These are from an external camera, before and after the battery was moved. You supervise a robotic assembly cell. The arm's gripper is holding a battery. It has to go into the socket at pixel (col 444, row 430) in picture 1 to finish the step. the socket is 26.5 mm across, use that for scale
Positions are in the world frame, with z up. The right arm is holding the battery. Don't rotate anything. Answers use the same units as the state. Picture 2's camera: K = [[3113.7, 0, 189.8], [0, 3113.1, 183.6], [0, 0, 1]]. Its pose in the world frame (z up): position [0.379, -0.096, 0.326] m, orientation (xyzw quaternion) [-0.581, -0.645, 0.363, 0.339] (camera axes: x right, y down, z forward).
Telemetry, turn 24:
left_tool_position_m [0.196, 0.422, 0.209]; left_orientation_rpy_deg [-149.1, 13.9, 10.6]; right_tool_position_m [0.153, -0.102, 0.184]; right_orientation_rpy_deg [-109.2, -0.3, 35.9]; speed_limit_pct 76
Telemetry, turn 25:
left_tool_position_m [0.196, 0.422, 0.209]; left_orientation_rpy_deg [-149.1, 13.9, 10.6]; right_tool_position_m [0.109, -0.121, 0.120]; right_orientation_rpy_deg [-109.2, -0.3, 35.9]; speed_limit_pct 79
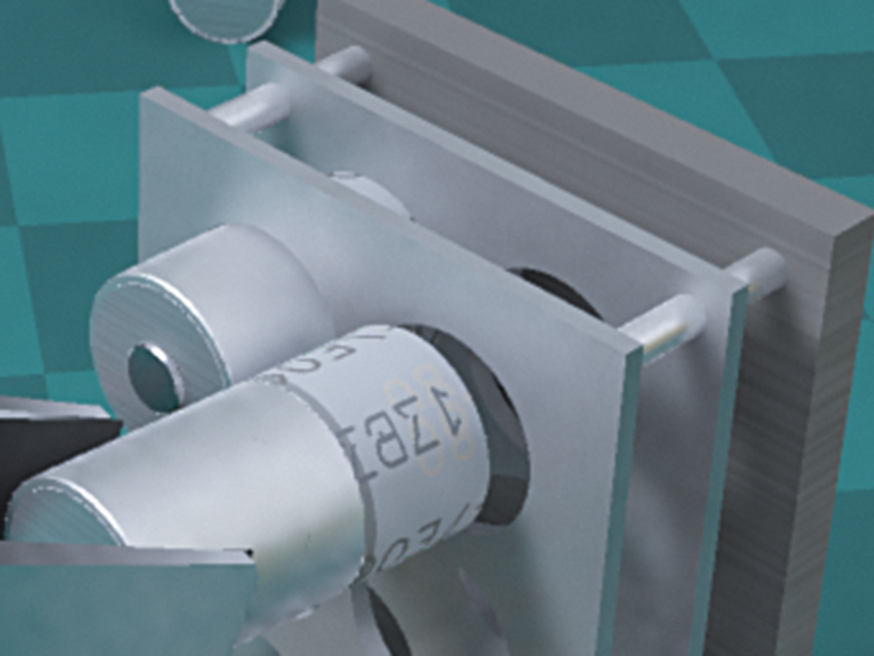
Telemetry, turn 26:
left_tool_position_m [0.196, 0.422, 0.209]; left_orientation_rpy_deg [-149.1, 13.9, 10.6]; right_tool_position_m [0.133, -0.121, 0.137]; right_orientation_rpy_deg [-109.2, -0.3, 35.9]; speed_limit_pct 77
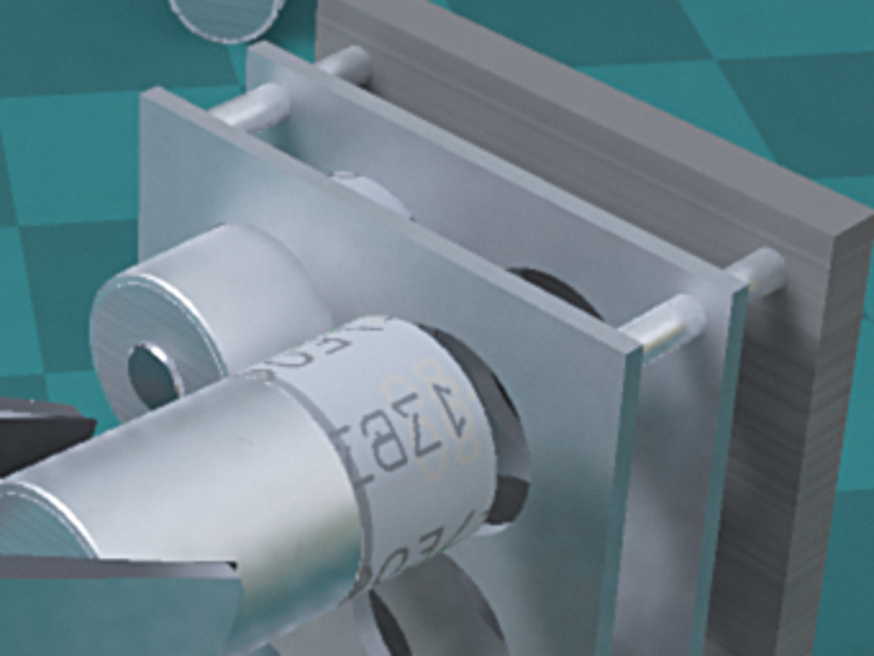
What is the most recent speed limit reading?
77%
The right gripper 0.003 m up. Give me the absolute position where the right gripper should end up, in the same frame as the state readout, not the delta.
[0.133, -0.121, 0.140]
